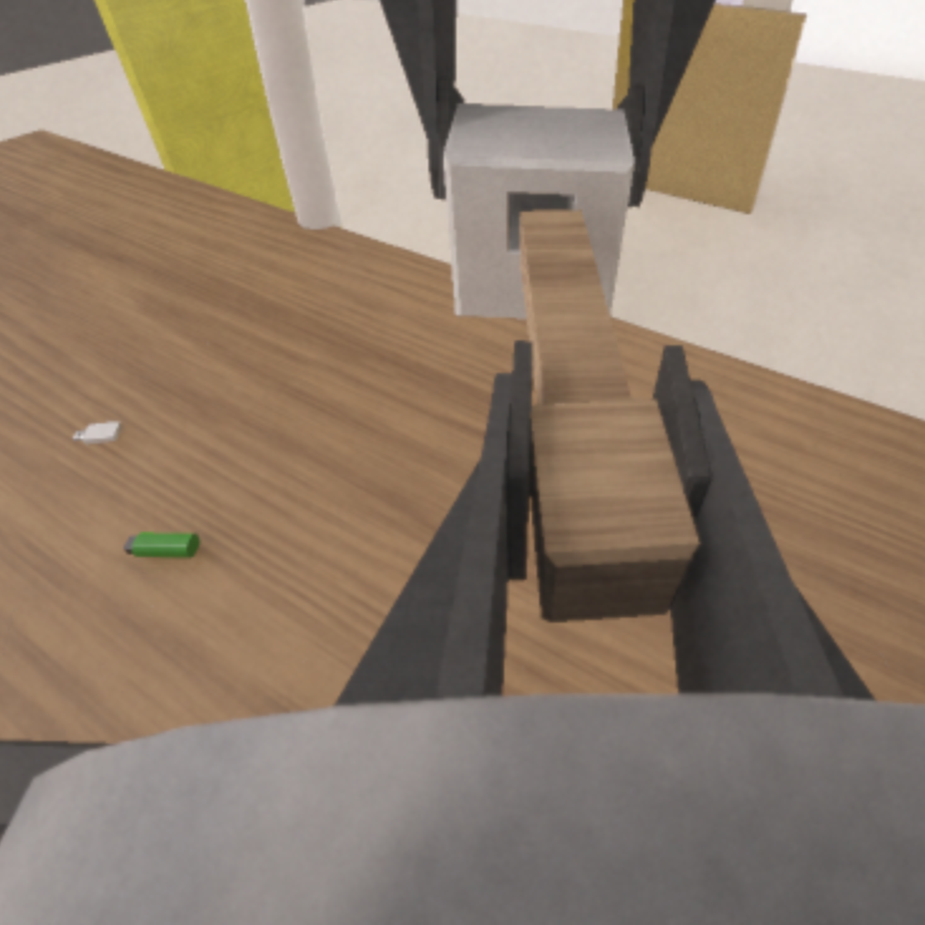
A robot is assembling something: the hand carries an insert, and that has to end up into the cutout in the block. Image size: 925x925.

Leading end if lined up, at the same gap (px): x=540, y=234
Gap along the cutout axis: 3.3 mm

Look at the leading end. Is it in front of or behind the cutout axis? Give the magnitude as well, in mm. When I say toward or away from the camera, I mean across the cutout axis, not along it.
Behind, 0.4 mm

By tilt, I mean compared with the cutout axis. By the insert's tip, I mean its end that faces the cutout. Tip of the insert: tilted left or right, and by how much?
Left by 6°

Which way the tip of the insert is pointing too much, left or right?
It points too much to the left.
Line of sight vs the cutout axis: 30 degrees

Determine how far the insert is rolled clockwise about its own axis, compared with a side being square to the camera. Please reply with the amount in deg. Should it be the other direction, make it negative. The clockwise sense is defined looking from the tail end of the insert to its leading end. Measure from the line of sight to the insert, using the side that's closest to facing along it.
11
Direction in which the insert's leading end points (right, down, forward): [-0.08, -0.74, 0.67]
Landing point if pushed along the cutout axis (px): x=549, y=227
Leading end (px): x=549, y=236

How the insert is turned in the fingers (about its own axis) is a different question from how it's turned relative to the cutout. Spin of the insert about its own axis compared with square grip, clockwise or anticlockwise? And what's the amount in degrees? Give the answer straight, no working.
0 degrees
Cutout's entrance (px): x=540, y=225

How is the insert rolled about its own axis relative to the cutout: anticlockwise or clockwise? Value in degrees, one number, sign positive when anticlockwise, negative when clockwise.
1

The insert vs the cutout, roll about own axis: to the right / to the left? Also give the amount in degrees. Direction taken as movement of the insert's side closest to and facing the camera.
Left, 1 degree
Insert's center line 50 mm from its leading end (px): x=589, y=453

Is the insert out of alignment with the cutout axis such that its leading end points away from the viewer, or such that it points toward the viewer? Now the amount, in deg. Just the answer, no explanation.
Toward, 1 degree

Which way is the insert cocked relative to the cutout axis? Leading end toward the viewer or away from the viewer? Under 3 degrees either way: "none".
none
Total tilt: 6 degrees
